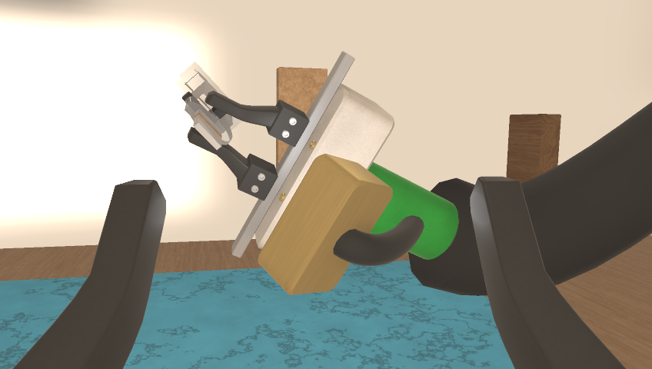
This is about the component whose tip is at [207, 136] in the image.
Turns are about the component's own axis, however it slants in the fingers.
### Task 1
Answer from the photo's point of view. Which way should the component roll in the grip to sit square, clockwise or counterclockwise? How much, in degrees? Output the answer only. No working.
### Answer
counterclockwise, 21°
